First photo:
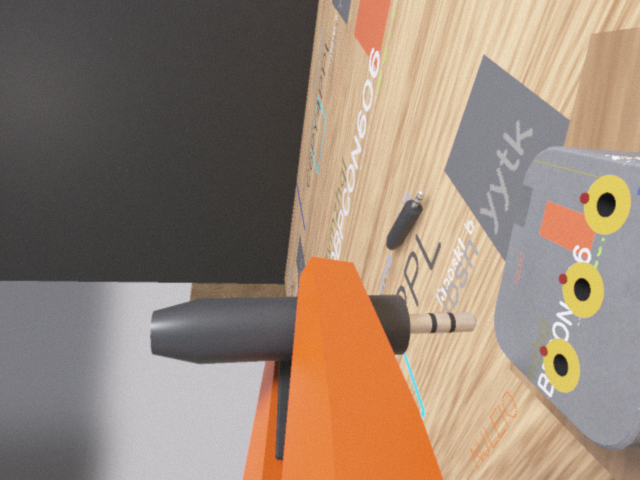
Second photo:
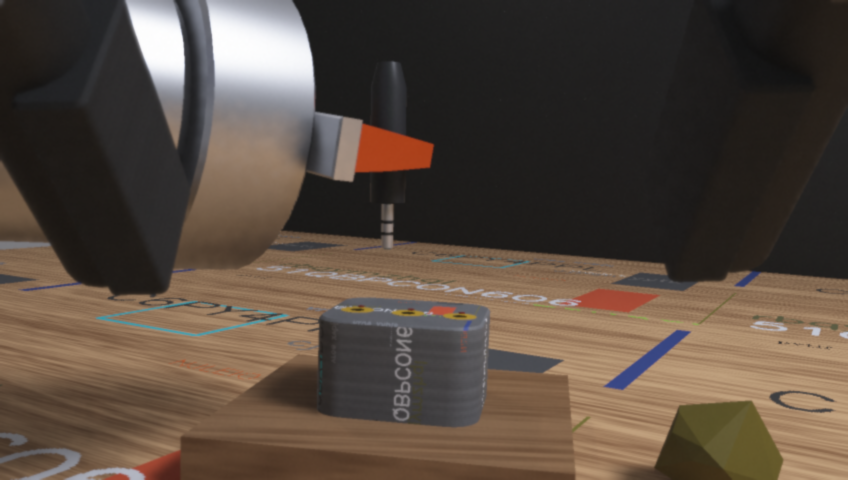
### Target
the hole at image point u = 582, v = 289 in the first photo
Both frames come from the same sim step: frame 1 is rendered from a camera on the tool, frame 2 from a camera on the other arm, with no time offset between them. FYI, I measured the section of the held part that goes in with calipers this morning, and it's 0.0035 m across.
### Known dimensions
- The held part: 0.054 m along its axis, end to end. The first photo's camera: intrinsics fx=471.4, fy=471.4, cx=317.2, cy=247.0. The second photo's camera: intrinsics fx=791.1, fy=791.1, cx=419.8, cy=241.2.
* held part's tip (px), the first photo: [472, 321]
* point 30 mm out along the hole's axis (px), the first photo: [422, 287]
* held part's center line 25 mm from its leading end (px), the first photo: [337, 326]
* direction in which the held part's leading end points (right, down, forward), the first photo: [0.98, 0.00, 0.20]
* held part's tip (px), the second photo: [387, 249]
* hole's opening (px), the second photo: [408, 313]
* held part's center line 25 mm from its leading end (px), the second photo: [387, 164]
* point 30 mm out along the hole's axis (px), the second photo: [411, 211]
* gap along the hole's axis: 18 mm
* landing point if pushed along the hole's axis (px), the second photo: [385, 310]
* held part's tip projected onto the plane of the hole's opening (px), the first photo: [564, 321]
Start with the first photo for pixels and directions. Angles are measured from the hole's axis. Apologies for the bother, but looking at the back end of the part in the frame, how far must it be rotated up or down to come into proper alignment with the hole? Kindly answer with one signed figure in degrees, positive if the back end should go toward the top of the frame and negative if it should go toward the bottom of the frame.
+2°
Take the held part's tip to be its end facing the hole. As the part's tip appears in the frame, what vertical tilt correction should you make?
Tip tilted down
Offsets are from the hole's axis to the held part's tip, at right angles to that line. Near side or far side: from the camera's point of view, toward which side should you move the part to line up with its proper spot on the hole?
Near side
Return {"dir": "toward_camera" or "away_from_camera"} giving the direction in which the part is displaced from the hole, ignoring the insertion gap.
{"dir": "away_from_camera"}
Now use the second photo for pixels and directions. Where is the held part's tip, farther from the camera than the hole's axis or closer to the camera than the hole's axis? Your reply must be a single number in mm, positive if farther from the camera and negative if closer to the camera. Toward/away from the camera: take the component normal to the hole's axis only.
3
